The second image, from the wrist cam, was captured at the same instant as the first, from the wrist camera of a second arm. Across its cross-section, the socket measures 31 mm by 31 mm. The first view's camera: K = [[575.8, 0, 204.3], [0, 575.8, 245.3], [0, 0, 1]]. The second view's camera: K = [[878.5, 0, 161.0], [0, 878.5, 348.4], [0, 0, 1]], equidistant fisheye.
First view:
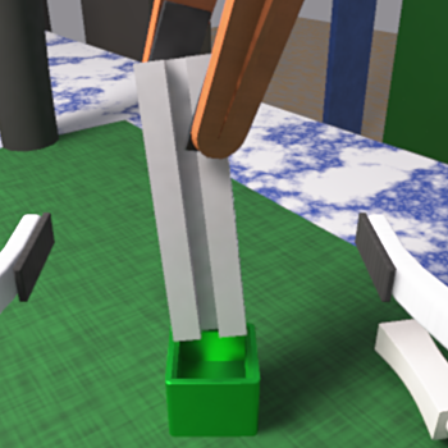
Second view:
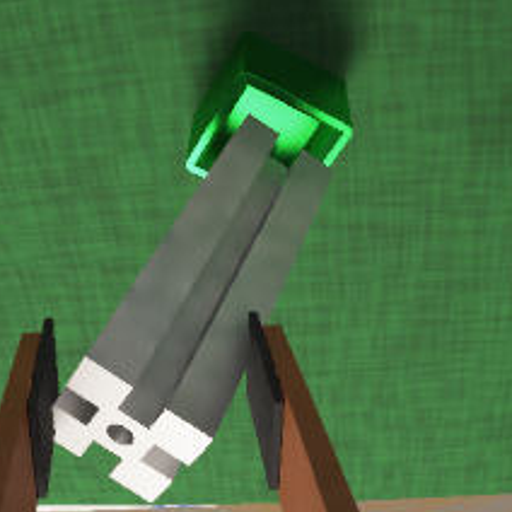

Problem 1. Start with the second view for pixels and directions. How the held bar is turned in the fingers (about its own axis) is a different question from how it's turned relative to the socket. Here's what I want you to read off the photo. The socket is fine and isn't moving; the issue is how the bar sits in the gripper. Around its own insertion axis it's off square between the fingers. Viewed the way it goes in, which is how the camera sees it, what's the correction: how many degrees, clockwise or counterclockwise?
27 degrees counterclockwise
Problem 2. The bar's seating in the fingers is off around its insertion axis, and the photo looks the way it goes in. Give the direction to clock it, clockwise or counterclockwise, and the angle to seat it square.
counterclockwise, 27°
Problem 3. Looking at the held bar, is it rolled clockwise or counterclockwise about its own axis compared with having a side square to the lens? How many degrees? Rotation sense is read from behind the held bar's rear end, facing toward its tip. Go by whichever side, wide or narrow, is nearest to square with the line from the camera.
Clockwise, 6°
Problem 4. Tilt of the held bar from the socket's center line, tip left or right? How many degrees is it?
Right, 15°
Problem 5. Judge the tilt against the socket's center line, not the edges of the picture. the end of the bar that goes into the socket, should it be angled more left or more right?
left
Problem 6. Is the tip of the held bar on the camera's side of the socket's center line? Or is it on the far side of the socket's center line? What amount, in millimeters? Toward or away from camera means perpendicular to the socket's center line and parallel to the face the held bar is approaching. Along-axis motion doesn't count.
Far side, 0.2 mm
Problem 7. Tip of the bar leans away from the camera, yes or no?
Yes
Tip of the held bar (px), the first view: (211, 322)
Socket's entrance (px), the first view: (212, 350)
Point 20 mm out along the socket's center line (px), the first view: (211, 315)
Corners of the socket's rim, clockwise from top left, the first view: (179, 329), (245, 328), (248, 375), (176, 375)
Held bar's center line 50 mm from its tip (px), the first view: (197, 211)
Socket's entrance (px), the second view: (267, 148)
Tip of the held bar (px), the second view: (266, 176)
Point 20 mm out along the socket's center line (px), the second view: (267, 182)
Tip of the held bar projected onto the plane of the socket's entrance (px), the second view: (267, 149)
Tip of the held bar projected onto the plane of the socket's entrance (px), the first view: (211, 350)
